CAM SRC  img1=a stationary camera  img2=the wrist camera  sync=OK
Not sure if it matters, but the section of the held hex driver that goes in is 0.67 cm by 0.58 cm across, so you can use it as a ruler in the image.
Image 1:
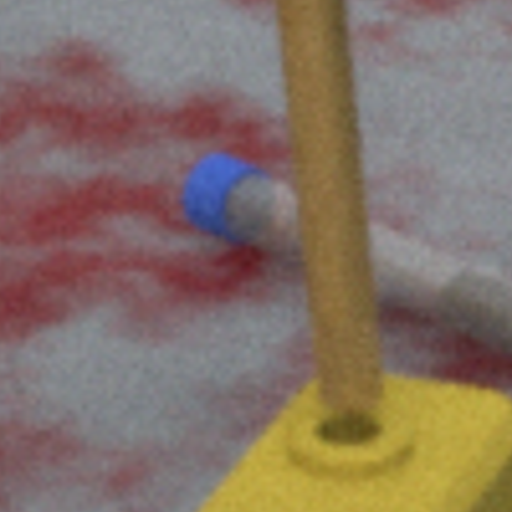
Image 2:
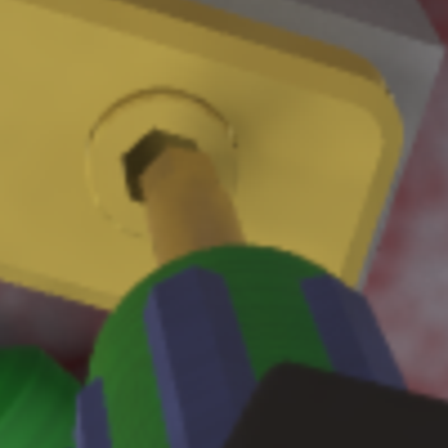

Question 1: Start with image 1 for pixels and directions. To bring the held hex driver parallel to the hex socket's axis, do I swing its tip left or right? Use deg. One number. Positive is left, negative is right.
3
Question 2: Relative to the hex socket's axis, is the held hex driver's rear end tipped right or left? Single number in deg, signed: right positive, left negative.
-3
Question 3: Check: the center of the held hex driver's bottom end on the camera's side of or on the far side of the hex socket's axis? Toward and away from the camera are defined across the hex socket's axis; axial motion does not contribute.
far side
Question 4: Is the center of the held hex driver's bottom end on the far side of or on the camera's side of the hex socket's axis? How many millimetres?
1.2 mm to the far side
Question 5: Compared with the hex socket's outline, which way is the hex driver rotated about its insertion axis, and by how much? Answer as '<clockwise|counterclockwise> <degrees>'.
counterclockwise 6
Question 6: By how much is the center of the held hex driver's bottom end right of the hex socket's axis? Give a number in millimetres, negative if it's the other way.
0.5
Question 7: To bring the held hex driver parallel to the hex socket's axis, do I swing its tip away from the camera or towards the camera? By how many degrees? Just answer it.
1° away
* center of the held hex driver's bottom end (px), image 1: (352, 401)
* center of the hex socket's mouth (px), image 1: (348, 430)
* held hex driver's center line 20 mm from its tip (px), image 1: (333, 215)
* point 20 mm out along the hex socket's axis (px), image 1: (338, 245)
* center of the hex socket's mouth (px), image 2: (163, 170)
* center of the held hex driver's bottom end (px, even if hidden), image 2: (181, 183)
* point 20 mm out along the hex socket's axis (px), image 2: (176, 243)
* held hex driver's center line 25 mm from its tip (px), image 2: (204, 263)
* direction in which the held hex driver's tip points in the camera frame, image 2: [-0.23, -0.33, 0.92]
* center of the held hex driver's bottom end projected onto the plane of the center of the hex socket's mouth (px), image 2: (179, 175)
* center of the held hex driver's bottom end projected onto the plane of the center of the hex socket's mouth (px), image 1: (354, 424)
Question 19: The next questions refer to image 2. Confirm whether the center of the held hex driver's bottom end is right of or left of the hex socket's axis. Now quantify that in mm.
1.2 mm right
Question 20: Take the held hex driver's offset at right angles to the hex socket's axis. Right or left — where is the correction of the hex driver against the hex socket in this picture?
Left
